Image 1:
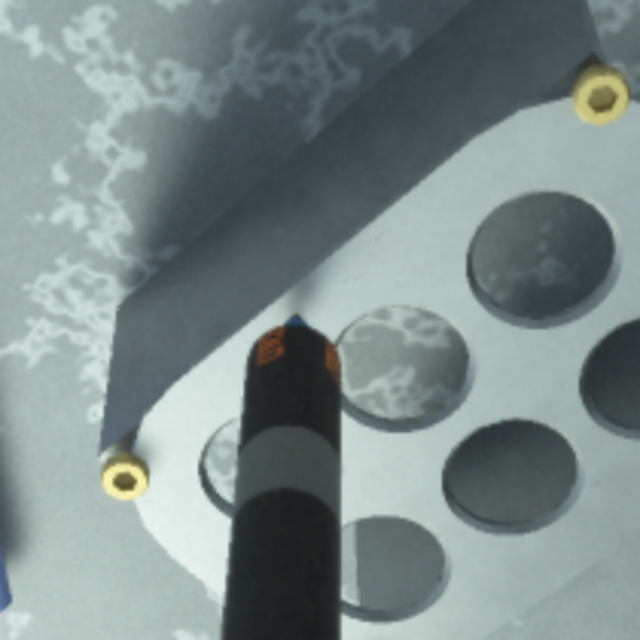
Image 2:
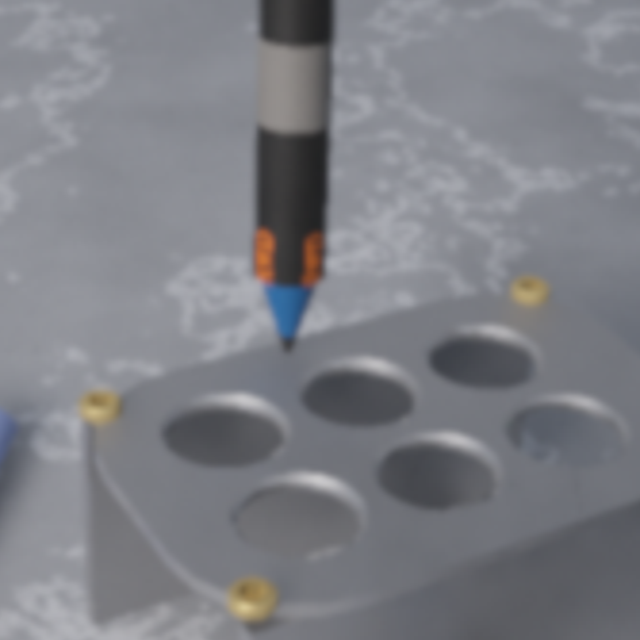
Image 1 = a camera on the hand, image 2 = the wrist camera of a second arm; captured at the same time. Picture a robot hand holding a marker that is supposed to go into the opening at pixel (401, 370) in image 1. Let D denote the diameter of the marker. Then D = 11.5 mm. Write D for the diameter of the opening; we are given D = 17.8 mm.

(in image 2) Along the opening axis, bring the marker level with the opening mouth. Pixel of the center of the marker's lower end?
[287, 352]
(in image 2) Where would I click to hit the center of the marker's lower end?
[287, 351]
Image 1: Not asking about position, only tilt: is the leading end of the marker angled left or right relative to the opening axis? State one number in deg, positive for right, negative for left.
1
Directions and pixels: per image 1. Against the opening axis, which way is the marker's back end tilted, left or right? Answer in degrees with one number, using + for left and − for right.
1
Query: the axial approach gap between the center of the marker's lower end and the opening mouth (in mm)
0.2 mm
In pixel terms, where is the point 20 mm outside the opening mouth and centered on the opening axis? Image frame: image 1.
[409, 458]
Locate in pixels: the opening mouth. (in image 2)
[359, 391]
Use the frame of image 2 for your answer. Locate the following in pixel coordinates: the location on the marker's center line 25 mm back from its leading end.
[291, 207]
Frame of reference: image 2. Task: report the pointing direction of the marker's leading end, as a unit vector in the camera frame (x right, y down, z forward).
[-0.05, 0.92, 0.40]
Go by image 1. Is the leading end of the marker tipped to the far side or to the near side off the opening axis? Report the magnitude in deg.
Far side, 6°
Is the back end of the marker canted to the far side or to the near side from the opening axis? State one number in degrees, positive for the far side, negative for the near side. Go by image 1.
-6
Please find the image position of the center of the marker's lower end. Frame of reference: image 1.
[295, 318]
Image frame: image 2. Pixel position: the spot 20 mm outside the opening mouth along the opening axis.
[365, 281]
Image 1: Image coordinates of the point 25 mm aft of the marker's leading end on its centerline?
[291, 410]
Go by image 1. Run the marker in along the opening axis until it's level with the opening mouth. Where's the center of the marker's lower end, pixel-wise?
[295, 317]
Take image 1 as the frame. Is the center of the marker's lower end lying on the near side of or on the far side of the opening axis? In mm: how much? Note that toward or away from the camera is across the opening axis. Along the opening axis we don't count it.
Near side, 8.8 mm
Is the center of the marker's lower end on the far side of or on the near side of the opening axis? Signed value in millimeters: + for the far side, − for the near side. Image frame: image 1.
-8.8
